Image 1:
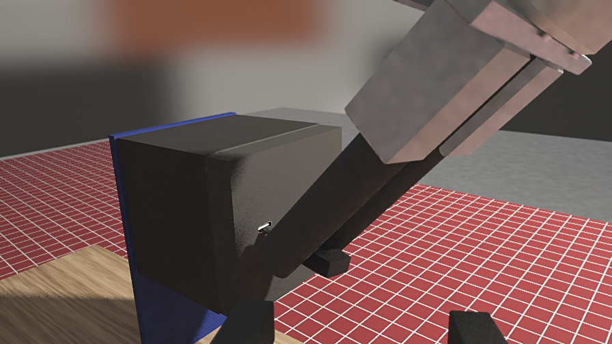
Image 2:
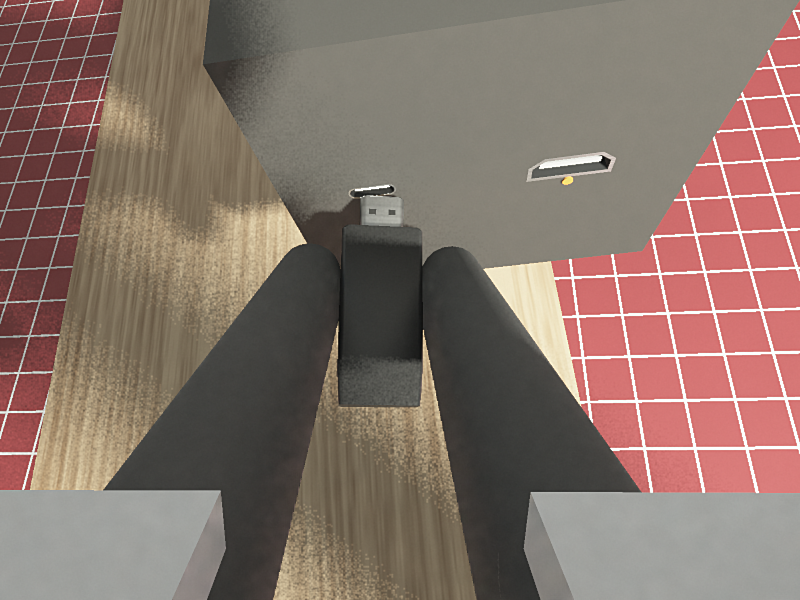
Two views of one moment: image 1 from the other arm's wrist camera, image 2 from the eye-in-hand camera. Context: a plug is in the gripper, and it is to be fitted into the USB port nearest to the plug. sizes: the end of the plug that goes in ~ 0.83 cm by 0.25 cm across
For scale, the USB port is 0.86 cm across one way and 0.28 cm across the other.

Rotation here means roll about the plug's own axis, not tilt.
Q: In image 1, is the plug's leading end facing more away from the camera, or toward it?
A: Away
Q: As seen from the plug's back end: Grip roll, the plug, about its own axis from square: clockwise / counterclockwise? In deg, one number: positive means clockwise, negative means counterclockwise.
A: +4
